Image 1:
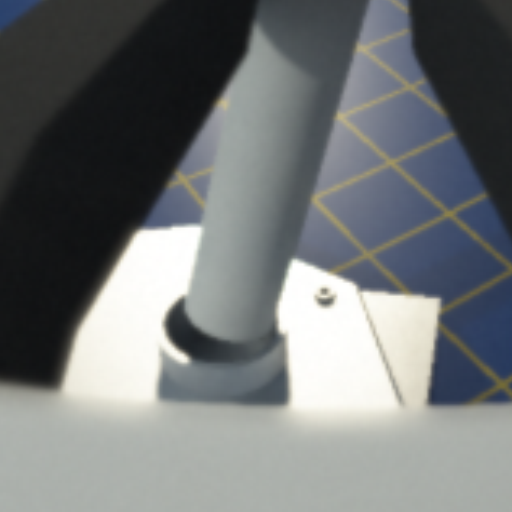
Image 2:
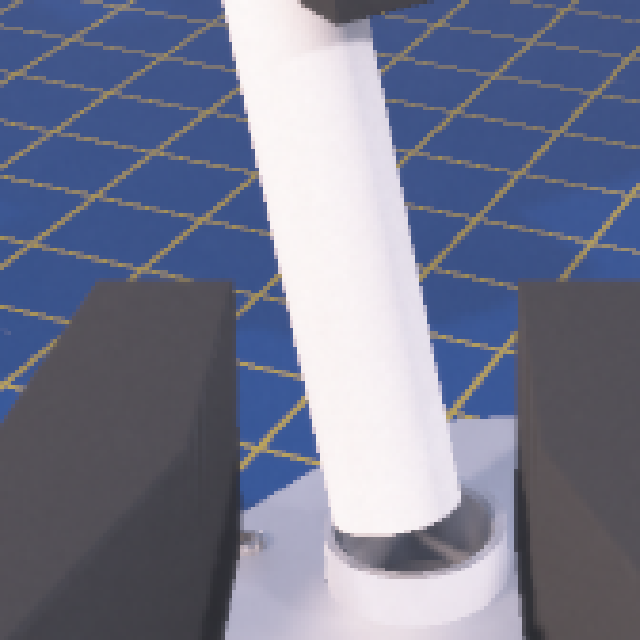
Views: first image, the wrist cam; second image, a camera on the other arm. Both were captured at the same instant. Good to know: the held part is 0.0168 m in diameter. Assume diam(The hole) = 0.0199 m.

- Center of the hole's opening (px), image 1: (220, 321)
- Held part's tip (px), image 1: (230, 308)
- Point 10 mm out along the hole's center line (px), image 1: (216, 282)
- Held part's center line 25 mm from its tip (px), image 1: (256, 205)
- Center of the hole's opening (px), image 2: (414, 524)
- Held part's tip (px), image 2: (397, 508)
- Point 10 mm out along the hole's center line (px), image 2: (410, 459)
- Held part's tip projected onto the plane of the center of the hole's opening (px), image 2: (397, 521)
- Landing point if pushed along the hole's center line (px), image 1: (231, 316)

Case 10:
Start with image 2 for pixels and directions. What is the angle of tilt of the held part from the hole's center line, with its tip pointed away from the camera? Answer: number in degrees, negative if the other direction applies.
-12

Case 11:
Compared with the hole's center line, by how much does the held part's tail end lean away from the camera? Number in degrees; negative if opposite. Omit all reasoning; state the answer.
12

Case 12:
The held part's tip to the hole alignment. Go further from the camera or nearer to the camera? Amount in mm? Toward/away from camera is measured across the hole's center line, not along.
0.7 mm nearer

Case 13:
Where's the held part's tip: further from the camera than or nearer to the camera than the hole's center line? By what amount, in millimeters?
0.7 mm further

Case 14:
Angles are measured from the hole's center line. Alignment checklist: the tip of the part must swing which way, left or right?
left
